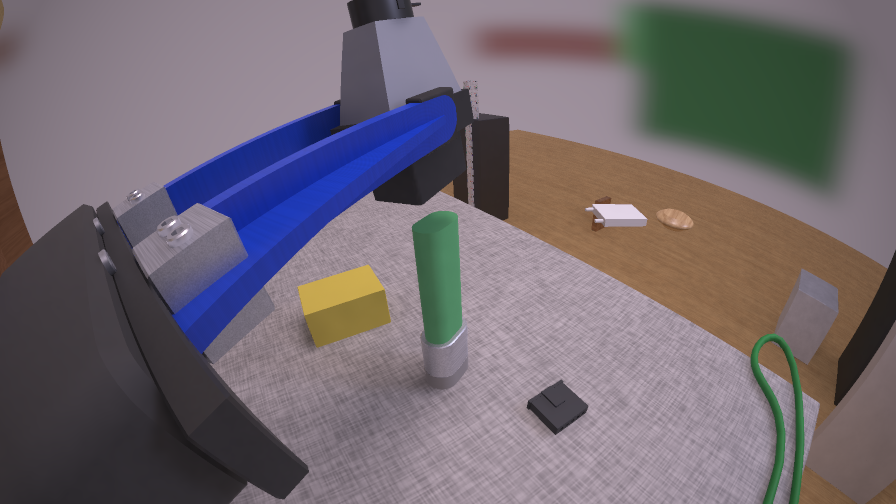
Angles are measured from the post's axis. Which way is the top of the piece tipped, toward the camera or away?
toward

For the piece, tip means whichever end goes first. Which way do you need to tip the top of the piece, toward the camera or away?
away

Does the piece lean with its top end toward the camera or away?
toward

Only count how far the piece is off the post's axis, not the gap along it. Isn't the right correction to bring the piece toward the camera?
No

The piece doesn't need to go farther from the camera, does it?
Yes, it does.

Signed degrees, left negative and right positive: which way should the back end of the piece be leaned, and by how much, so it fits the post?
+7°

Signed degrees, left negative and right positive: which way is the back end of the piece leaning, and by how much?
-7°

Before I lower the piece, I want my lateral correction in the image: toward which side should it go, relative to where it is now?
The right.
